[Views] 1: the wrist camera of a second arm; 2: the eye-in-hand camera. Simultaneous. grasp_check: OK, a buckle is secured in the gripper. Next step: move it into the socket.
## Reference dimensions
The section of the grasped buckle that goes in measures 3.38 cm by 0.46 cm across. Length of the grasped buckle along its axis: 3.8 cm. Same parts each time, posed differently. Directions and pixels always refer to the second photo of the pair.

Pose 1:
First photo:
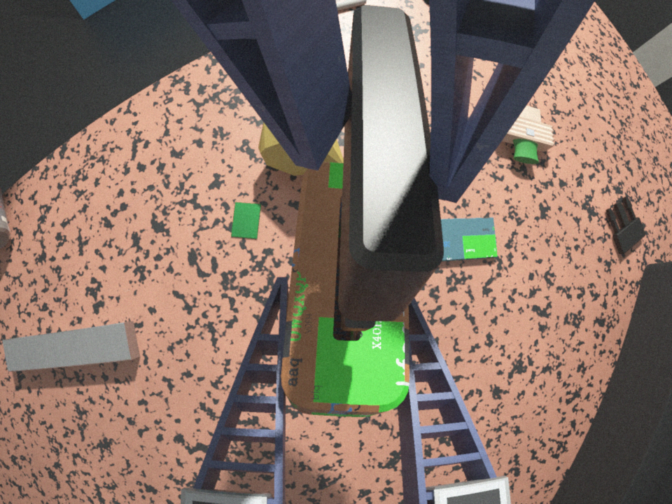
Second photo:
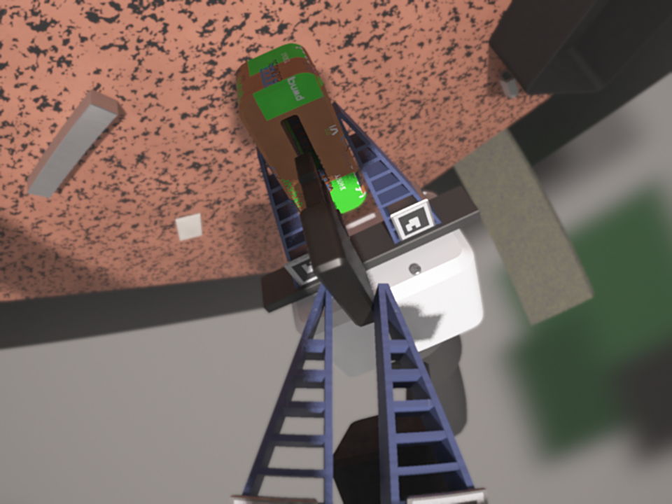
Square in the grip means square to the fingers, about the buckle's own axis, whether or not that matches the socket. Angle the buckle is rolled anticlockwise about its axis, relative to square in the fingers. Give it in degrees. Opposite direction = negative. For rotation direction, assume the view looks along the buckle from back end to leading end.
21
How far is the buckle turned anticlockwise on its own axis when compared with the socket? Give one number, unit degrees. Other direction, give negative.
1
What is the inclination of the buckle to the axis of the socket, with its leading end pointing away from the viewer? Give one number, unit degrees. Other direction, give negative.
-3
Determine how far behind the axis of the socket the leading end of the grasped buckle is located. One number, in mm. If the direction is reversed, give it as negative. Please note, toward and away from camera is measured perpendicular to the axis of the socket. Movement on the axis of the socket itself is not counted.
3
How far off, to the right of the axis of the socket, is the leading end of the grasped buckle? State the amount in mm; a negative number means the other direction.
0
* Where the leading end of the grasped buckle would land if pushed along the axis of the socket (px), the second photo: (312, 165)
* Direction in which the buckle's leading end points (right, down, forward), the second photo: [-0.23, -0.80, 0.55]
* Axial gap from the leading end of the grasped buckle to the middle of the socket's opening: 11 mm

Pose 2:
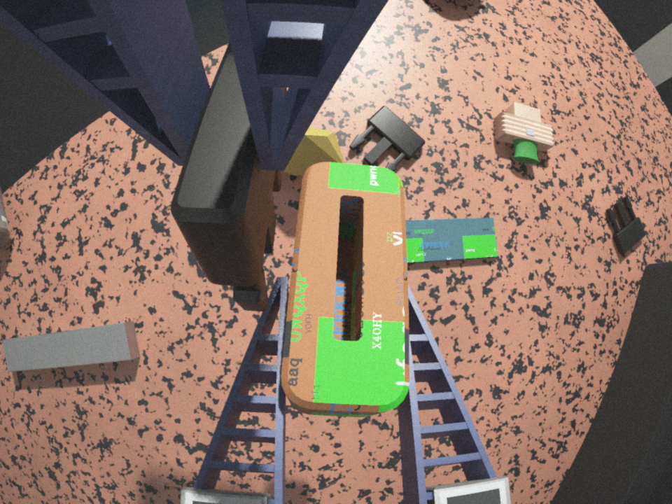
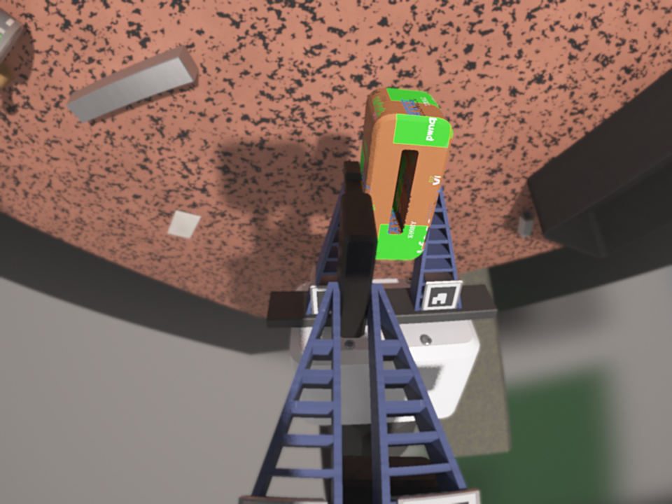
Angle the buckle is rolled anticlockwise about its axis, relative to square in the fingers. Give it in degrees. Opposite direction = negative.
1
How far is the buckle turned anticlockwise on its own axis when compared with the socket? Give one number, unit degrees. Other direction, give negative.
1
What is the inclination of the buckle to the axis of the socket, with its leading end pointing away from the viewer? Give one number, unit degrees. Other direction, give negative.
0
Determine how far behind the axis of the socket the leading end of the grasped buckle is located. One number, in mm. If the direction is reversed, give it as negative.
-5
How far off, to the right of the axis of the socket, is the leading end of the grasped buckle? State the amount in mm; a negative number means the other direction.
-17
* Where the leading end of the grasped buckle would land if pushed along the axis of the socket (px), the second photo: (348, 191)
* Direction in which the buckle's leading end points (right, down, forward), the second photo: [-0.02, -0.69, 0.73]
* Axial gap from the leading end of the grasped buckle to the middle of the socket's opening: 6 mm

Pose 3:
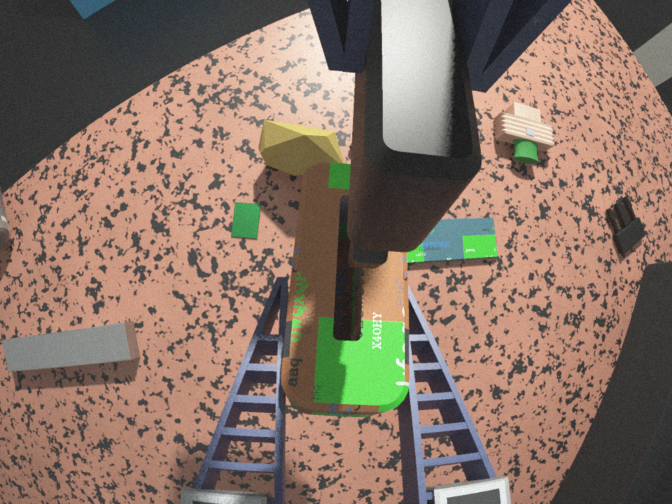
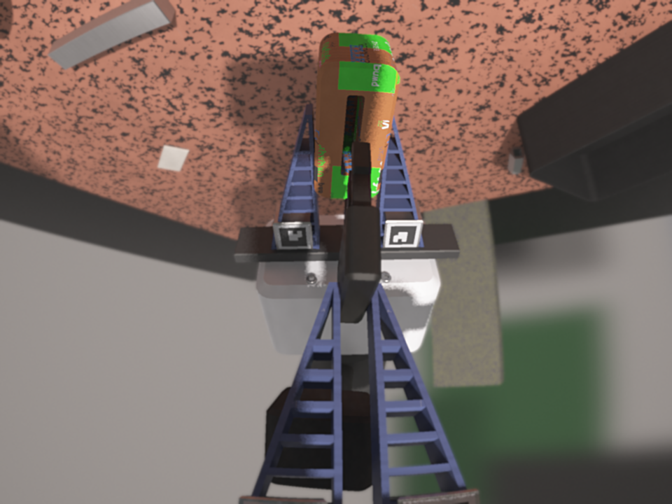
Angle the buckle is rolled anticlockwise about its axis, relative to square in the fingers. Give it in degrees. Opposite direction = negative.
0
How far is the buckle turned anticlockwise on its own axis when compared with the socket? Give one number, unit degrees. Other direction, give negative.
0
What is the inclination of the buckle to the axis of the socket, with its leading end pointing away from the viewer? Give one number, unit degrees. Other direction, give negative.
-11
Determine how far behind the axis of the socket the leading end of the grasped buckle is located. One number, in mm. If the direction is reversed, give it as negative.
-4
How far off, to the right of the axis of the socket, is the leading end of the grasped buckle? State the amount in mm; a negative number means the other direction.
1
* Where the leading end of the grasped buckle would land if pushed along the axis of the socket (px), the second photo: (353, 129)
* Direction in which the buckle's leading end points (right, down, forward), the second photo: [0.03, -0.91, 0.42]
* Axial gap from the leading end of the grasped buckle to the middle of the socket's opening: 23 mm

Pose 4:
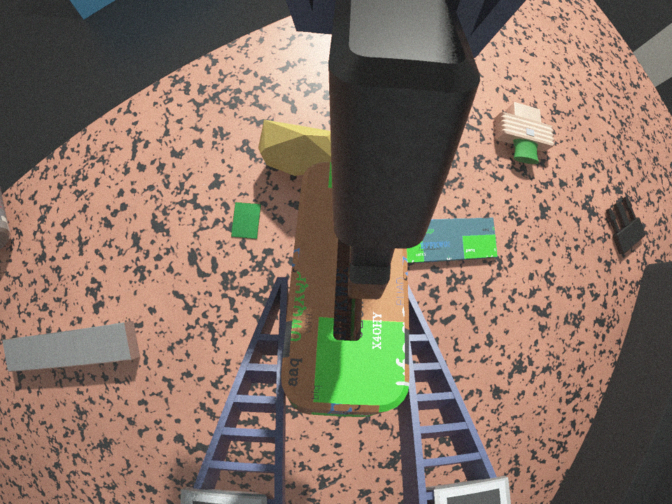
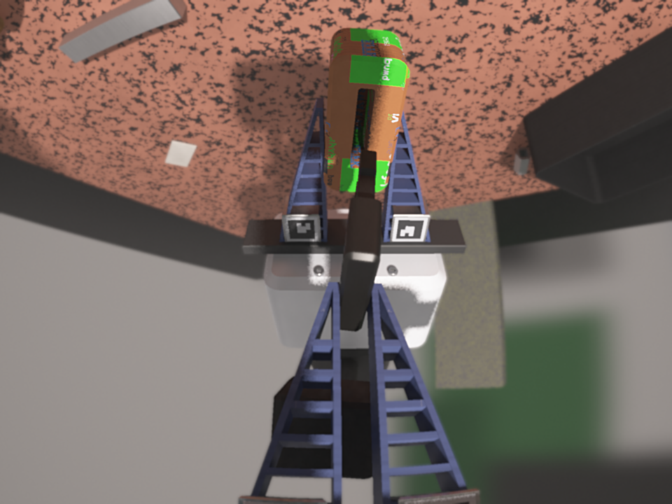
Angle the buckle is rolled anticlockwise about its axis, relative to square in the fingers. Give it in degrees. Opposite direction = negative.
0
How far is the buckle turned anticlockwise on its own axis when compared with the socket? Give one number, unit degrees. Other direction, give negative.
0
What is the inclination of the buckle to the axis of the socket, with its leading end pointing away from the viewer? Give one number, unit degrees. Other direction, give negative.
1
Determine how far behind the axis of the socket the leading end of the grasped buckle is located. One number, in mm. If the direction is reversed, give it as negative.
3
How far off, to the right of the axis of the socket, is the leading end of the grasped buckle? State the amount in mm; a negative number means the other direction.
-1
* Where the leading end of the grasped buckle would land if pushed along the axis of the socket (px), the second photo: (360, 137)
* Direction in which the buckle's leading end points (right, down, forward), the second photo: [0.10, -0.81, 0.58]
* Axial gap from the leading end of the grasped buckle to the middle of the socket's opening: 26 mm
